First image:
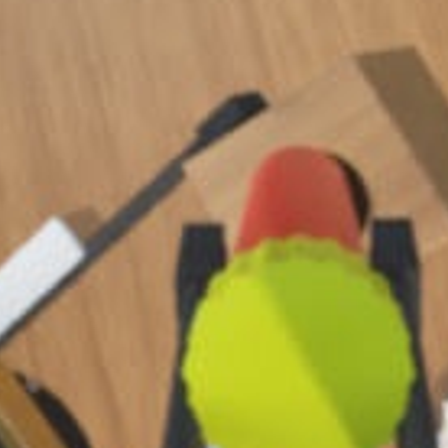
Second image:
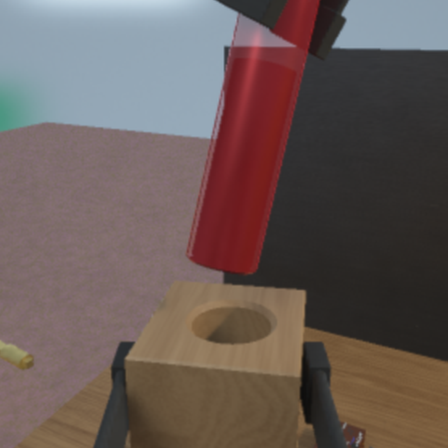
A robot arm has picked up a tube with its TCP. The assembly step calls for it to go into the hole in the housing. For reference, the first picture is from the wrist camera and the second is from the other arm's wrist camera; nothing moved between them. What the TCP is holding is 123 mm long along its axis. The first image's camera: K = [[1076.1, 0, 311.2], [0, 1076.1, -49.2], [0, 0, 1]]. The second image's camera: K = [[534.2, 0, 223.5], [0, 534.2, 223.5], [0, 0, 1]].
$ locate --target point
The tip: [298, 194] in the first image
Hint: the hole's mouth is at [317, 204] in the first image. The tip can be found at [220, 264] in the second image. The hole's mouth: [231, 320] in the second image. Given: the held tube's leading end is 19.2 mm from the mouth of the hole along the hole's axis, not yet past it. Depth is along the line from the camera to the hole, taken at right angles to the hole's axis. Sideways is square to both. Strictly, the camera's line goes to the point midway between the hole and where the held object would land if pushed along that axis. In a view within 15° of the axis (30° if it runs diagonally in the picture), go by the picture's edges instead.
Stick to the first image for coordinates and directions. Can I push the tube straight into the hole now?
No. Tilt the tube's back end 10° toward the top of the picture and 13° further from the camera, pivoting on its tip. Move the tube 4.5 mm toward the bottom of the picture and 3.3 mm further from the camera. Then push it straight in.
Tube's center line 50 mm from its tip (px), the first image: [298, 242]
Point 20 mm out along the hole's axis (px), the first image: [295, 218]
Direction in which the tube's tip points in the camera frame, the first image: [-0.01, 0.03, 1.00]
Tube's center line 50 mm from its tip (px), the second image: [252, 120]
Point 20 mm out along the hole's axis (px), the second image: [231, 267]
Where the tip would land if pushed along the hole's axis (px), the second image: [220, 314]
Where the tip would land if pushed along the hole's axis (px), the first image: [319, 183]

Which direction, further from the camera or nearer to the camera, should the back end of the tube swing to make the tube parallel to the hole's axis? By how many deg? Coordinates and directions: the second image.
Nearer, 11°

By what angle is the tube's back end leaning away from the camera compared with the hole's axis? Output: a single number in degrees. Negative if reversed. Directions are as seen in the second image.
11
